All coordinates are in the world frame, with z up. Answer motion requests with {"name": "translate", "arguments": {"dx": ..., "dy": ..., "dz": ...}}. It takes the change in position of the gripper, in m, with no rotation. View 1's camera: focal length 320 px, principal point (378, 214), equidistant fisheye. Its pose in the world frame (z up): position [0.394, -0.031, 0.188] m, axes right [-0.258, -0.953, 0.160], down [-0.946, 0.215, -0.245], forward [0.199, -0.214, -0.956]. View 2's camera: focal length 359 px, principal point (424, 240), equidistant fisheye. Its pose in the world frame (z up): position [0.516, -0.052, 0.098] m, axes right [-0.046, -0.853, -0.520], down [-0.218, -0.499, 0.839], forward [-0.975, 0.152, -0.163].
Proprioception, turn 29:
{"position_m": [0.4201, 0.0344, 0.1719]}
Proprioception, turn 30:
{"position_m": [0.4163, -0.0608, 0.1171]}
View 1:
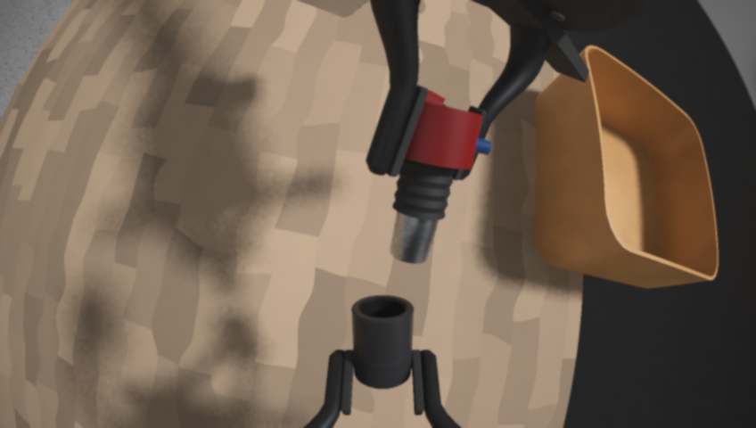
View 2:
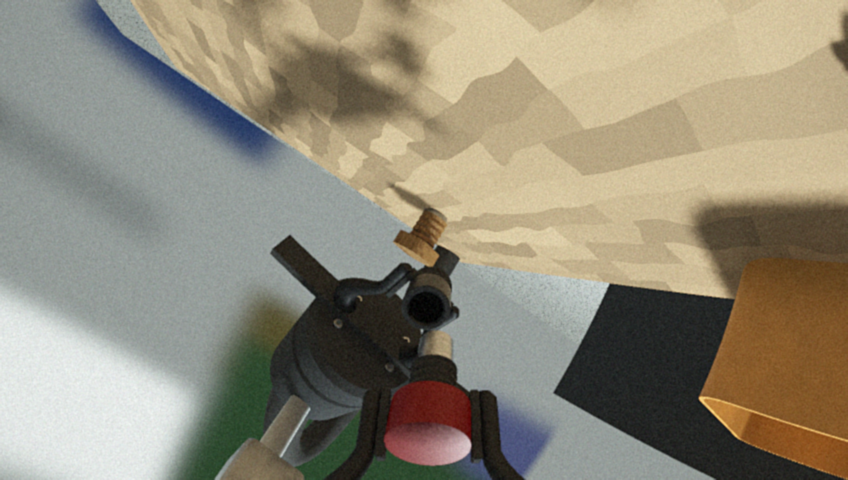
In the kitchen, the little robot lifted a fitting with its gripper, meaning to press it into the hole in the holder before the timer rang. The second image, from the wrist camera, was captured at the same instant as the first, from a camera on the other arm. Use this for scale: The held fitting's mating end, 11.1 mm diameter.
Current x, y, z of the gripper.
[0.4163, -0.0608, 0.1171]
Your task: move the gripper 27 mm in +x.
{"name": "translate", "arguments": {"dx": 0.0270, "dy": 0.0000, "dz": 0.0000}}
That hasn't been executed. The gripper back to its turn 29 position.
{"name": "translate", "arguments": {"dx": 0.0038, "dy": 0.0952, "dz": 0.0548}}
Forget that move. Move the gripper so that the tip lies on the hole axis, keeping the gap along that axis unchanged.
{"name": "translate", "arguments": {"dx": 0.0020, "dy": 0.0068, "dz": -0.0015}}
